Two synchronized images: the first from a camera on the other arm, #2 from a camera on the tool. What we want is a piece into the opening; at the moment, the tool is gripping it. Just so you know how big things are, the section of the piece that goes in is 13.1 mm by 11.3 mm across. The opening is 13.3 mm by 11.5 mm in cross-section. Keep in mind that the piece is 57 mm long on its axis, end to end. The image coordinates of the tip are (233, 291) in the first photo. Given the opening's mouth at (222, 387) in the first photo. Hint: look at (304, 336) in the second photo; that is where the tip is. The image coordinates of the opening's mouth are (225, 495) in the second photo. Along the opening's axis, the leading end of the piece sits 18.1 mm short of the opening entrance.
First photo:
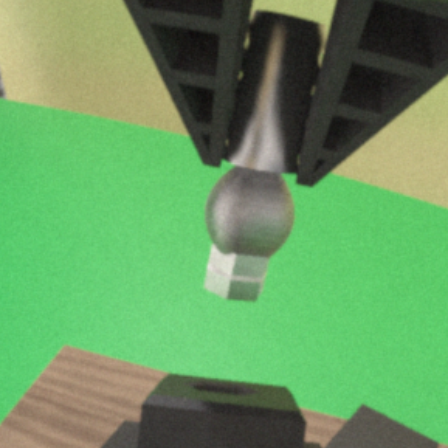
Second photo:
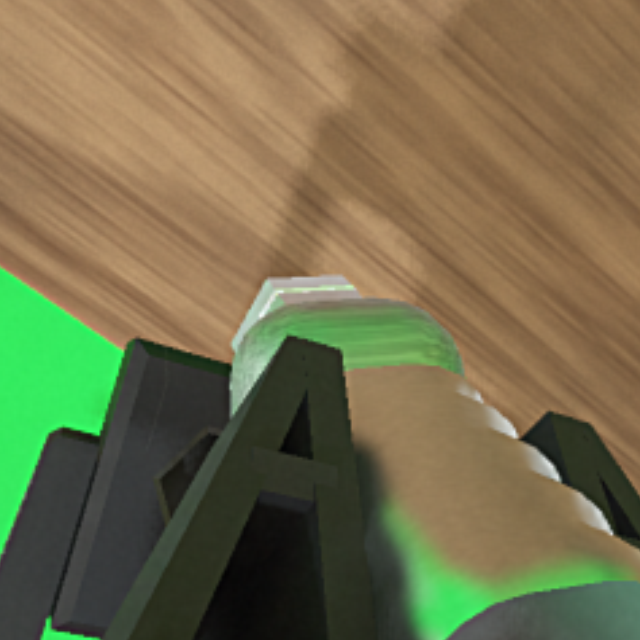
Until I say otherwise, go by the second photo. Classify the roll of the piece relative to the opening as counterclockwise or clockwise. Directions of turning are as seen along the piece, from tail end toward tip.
counterclockwise
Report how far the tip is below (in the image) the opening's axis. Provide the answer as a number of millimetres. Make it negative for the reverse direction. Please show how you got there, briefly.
Tip at (304, 336), opening at (225, 495)
Gap along the axis ≈ 18.1 mm
Pushed straight in, it lands at (267, 344)
Its miss has a component of 150.8 px up in the image
Scale that way ≈ 9.66 px/mm
Offset = 150.8 / 9.66 = 15.6 mm
Answer: -15.6
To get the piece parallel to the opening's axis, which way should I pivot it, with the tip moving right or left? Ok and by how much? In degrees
0 degrees
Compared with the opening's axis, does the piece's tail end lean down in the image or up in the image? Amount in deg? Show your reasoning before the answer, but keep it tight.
Tip at (304, 336)
50 mm back along its center line: (504, 616)
If it were straight, that would be at (520, 293)
The difference has a component of 326.4 px down in the image
At about 19.91 px/mm, that's 326.4 / 19.91 = 16.4 mm
Its tail end leans asin(16.4 / 50) = 19° that way, so its tip points up in the image
Answer: 19 degrees down
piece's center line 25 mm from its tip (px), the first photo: (257, 175)
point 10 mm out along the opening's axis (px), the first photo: (228, 334)
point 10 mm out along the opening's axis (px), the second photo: (241, 504)
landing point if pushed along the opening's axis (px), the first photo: (223, 376)
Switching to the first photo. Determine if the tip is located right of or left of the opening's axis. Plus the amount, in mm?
0.0 mm
